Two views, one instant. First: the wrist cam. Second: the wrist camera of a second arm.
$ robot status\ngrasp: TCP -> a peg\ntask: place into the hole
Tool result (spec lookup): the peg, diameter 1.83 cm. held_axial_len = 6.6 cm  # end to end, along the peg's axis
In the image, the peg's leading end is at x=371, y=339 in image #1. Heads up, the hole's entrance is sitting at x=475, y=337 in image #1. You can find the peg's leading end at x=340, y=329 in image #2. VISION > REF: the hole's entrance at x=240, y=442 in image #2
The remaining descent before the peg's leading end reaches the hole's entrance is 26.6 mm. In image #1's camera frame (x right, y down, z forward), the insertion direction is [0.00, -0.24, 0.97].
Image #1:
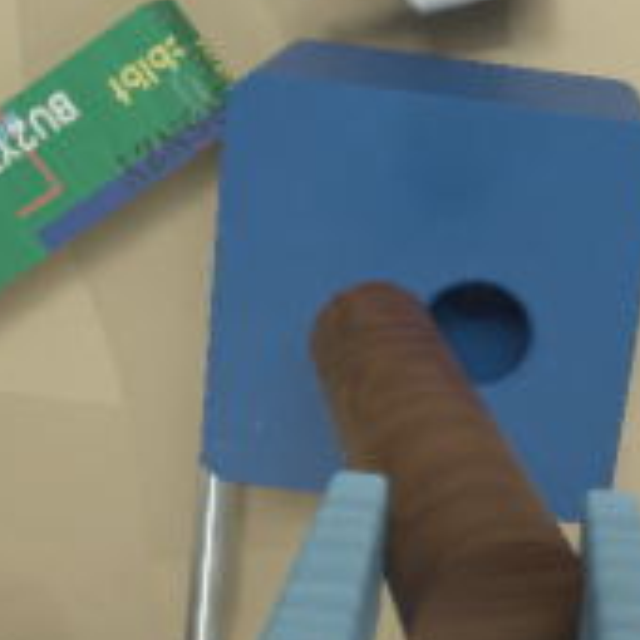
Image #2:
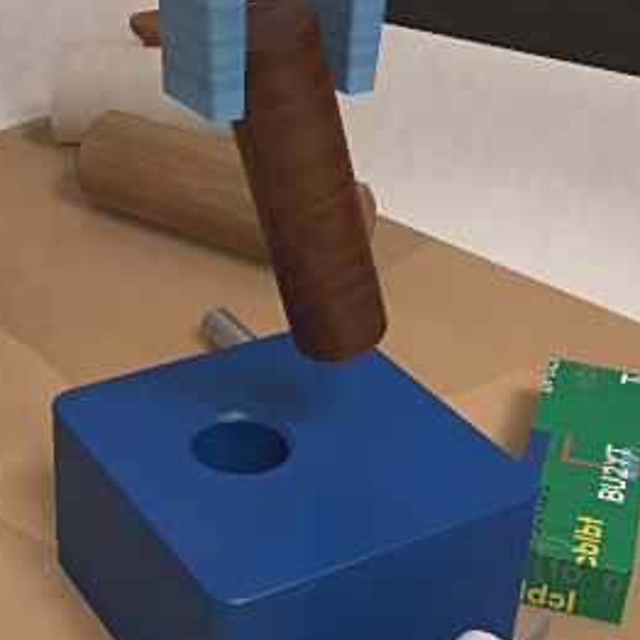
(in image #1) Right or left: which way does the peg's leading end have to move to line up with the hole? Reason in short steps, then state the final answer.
Tip at x=371, y=339, hole at x=475, y=337
Gap along the axis ≈ 26.6 mm
Pushed straight in, it lands at x=392, y=276
Its miss has a component of 94.1 px left
Scale that way ≈ 5.86 px/mm
Offset = 94.1 / 5.86 = 16.1 mm
So: Right

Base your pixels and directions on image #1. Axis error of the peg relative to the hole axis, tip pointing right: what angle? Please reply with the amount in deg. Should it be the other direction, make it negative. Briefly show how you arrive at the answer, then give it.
Tip at x=371, y=339
50 mm back along its center line: x=461, y=530
If it were straight, that would be at x=307, y=530
The difference has a component of 150.6 px right
At about 9.51 px/mm, that's 150.6 / 9.51 = 15.8 mm
Its back end leans asin(15.8 / 50) = 18° that way, so its tip points left
So: -18

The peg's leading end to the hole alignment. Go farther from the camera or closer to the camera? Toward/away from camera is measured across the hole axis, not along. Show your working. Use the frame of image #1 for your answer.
Image #1: tip at x=371, y=339, hole at x=475, y=337
Image #2: tip at x=340, y=329, hole at x=240, y=442
Let g be the gap along the axis, d the offset away from image #1's camera, and s the offset to the right in image #1
s ≈ -16.1 mm
In image #1 it looks 1.8 mm out along the axis: 0.39 g + 0.91 d + 0.09 s = 1.8
In image #2 it looks 22.0 mm out along the axis: 0.82 g + 0.51 d - 0.26 s = 22.0
Solving: g = 26.6 mm, d = -7.8 mm
So: Farther
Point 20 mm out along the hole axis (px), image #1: x=469, y=389
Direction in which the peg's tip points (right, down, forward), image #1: [-0.32, -0.26, 0.91]
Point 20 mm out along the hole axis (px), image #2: x=244, y=355
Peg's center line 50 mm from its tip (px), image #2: x=282, y=105
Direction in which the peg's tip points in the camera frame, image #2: [0.22, 0.74, 0.64]
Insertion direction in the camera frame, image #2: [-0.05, 0.86, 0.51]
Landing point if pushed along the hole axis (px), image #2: x=330, y=445

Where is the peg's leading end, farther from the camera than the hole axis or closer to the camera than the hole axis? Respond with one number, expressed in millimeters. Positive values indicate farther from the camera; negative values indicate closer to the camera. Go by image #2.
0.9
